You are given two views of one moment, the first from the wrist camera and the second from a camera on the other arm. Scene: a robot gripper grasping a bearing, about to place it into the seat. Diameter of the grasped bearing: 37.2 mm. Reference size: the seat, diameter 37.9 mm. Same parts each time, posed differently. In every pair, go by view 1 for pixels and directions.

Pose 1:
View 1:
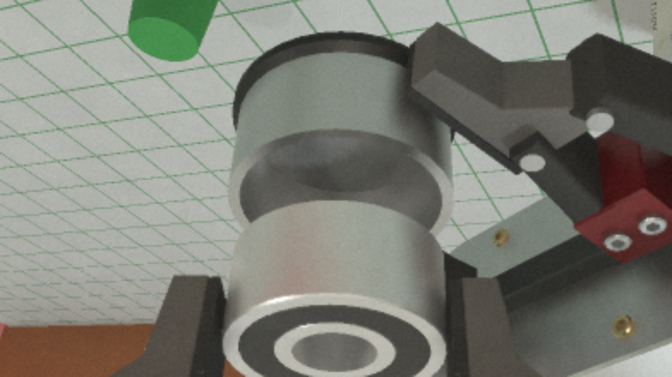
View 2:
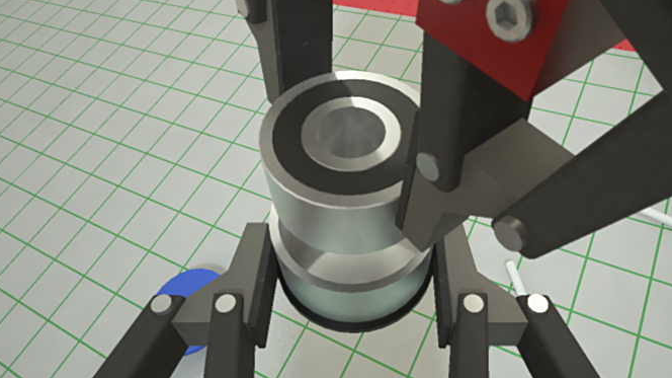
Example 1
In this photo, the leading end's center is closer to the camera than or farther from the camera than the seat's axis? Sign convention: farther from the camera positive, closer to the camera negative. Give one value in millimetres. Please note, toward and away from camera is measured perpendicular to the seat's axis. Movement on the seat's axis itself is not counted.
0
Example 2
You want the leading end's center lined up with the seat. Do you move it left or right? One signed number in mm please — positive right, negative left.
0
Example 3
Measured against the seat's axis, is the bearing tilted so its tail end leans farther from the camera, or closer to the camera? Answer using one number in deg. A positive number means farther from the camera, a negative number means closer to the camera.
0
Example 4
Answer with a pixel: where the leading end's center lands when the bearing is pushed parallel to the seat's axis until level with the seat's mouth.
(341, 203)

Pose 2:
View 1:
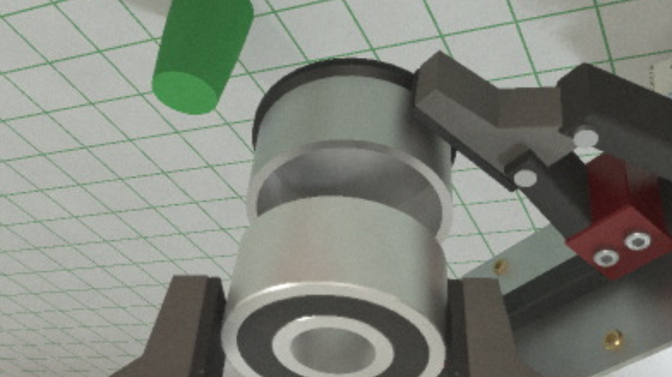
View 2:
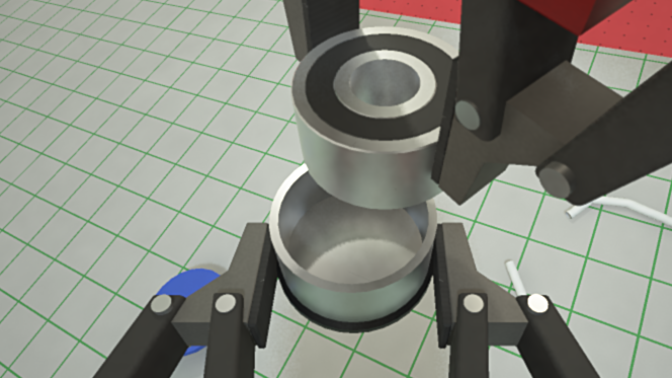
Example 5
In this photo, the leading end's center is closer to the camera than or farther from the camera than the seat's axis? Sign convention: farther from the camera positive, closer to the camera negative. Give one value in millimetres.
-10
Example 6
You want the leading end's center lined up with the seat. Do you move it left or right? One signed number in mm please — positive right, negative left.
+1
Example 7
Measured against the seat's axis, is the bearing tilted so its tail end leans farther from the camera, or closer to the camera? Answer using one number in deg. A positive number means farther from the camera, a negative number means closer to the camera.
0
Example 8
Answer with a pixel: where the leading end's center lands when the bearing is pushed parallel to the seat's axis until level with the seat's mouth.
(348, 182)

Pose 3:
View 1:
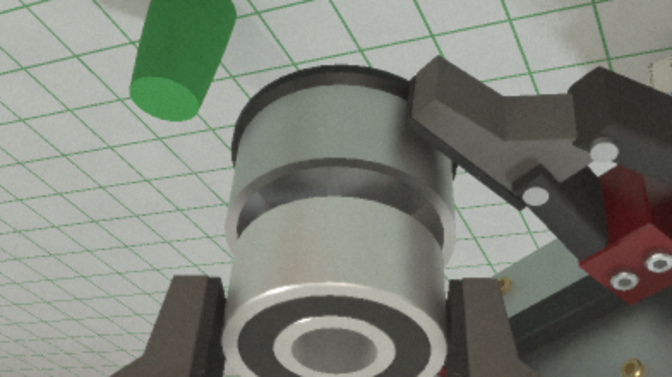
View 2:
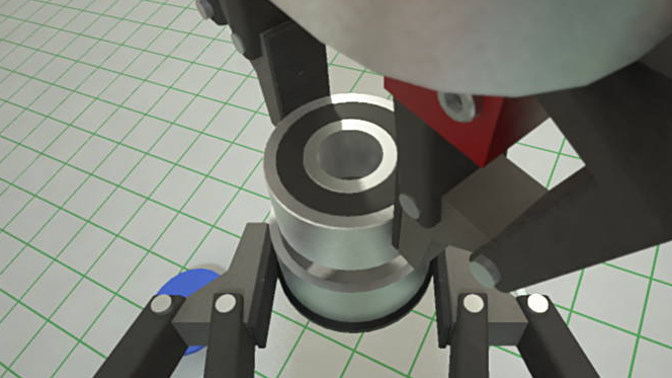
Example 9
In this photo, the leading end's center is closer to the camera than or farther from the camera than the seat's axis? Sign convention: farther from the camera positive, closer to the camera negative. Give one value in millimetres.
0
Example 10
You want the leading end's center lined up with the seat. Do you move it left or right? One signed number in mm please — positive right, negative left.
0
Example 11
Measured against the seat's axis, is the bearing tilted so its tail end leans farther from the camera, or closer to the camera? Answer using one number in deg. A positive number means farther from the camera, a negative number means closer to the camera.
0
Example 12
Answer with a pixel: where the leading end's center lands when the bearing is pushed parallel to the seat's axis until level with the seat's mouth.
(340, 239)

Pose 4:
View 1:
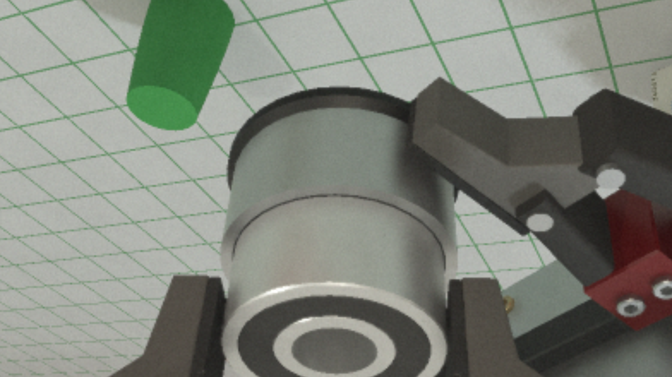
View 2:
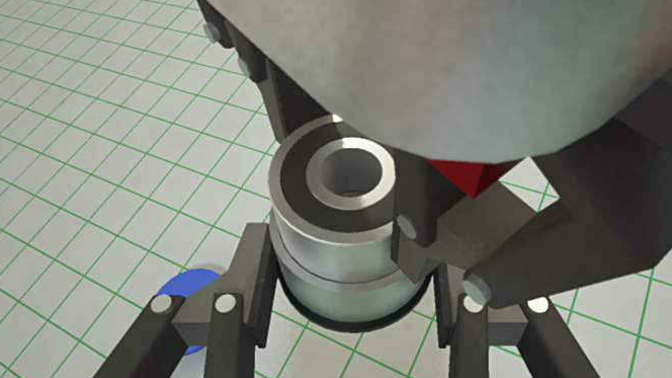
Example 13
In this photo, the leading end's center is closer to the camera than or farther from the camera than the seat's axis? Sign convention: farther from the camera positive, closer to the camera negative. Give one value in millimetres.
0
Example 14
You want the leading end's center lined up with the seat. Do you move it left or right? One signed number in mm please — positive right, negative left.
0
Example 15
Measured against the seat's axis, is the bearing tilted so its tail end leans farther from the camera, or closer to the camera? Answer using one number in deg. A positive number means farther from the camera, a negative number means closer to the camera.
0
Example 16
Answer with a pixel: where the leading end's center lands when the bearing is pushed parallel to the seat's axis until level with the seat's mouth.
(339, 266)
